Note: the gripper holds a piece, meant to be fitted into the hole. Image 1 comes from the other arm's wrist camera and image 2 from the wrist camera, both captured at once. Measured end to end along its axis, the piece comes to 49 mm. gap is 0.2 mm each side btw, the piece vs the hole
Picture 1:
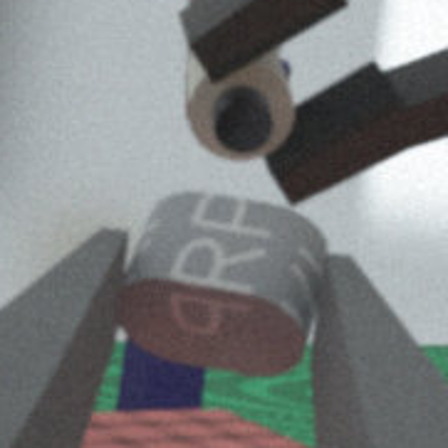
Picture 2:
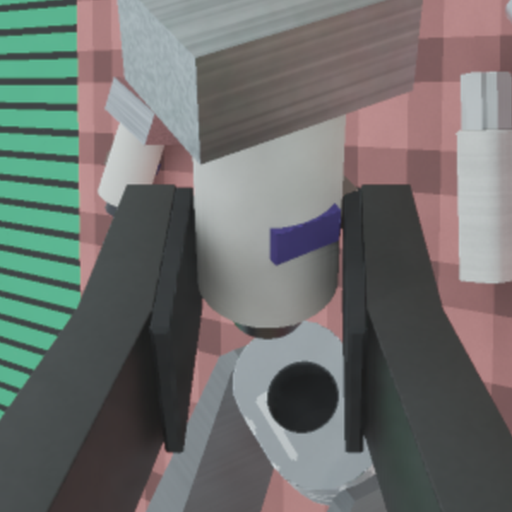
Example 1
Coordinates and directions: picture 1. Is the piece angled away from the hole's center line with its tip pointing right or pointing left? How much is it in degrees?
right, 11°

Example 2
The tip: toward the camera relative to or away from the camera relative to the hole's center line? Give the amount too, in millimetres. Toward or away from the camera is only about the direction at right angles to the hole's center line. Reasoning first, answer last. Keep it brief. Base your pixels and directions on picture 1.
Picture 1: tip at (243, 127), hole at (231, 237)
Picture 2: tip at (267, 312), hole at (302, 396)
Let g be the gap along the axis, d the offset away from picture 1's camera, and s the offset to the right in picture 1
s ≈ -4.2 mm
In picture 1 it looks 17.4 mm out along the axis: 0.78 g - 0.62 d - 0.01 s = 17.4
In picture 2 it looks 2.5 mm across the axis (right is positive): 0.97 d + 0.22 s = 2.5
Solving: g = 25.1 mm, d = 3.5 mm
=> away, 3.5 mm

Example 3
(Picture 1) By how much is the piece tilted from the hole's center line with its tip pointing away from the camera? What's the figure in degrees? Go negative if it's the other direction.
-26

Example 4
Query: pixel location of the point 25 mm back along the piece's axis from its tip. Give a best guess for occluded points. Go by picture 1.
(236, 76)

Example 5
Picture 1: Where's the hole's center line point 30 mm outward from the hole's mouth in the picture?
(280, 101)

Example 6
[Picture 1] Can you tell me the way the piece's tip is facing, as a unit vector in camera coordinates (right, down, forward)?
[0.13, 0.33, -0.94]

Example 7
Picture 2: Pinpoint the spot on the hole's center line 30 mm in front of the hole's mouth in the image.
(265, 342)

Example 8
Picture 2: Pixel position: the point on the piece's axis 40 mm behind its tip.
(269, 53)

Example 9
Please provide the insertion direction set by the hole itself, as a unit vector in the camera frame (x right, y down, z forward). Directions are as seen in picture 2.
[0.14, 0.39, 0.91]

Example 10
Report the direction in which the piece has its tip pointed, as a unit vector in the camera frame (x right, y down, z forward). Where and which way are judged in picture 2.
[-0.04, 0.76, 0.65]

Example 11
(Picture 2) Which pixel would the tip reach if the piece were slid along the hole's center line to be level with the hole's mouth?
(298, 361)

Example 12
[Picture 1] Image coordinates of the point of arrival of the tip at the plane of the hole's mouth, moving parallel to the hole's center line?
(199, 242)

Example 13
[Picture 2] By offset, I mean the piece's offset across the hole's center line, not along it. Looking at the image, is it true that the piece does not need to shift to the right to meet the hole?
No

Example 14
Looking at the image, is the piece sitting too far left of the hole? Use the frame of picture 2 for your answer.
Yes
